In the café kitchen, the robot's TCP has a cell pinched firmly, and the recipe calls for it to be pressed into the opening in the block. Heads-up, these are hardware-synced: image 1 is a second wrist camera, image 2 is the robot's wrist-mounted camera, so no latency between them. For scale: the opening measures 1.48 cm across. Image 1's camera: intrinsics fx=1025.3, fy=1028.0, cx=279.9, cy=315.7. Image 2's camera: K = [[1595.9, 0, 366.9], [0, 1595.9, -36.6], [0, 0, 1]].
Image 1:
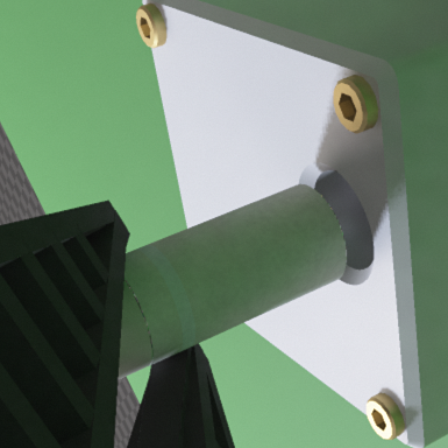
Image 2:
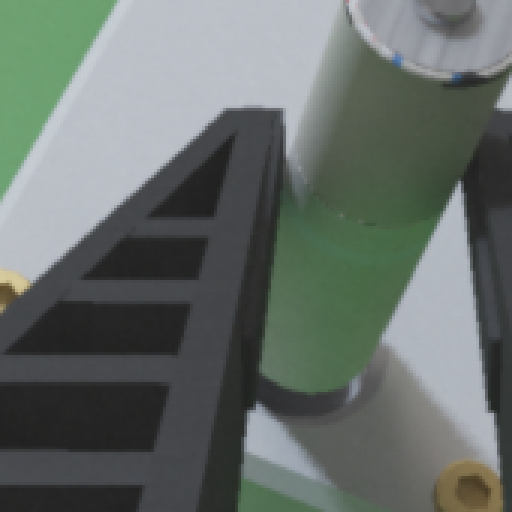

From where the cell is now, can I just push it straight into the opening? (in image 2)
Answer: Yes. It's lined up and straight, so guide it straight in.
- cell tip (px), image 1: [318, 232]
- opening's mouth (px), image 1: [334, 224]
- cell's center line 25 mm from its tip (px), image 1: [159, 300]
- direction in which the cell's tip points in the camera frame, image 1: [0.83, -0.38, 0.41]
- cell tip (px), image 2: [306, 326]
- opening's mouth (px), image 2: [300, 340]
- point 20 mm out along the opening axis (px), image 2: [345, 233]
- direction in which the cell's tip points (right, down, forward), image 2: [-0.23, 0.65, 0.72]
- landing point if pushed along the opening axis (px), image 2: [300, 340]
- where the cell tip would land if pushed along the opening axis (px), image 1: [334, 225]

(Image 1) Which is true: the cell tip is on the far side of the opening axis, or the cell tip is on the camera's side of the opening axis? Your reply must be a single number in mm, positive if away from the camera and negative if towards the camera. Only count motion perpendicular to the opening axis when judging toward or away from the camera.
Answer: 0
